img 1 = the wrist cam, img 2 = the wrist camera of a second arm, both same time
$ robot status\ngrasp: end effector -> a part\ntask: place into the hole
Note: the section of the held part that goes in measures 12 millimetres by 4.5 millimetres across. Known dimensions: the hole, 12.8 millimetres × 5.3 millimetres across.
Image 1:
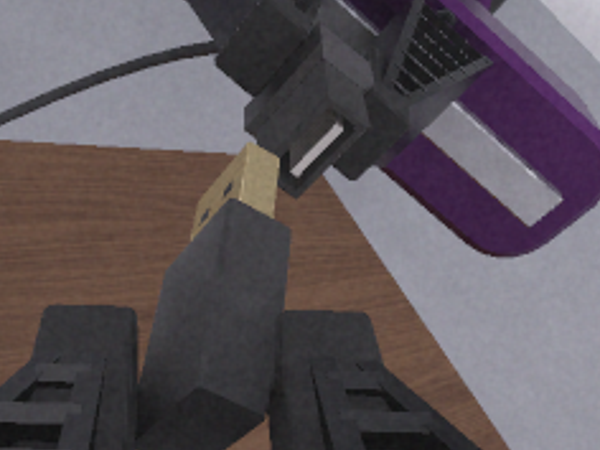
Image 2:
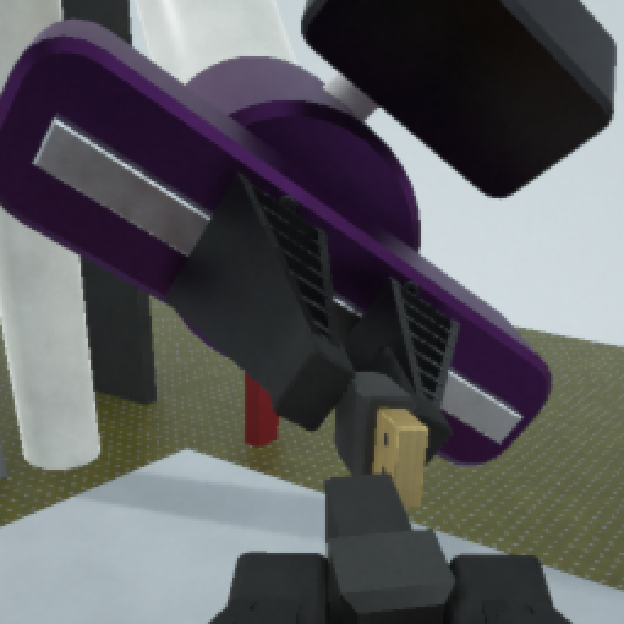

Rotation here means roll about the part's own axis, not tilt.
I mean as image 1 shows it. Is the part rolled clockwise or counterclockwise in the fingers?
Clockwise

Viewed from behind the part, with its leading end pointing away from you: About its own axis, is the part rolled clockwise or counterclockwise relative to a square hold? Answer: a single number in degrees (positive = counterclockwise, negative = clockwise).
-28

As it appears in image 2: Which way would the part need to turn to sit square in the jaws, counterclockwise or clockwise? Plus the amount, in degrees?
Clockwise, 28°

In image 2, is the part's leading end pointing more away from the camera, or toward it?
Toward

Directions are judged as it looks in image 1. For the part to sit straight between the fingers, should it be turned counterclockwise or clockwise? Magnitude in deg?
Counterclockwise, 28°
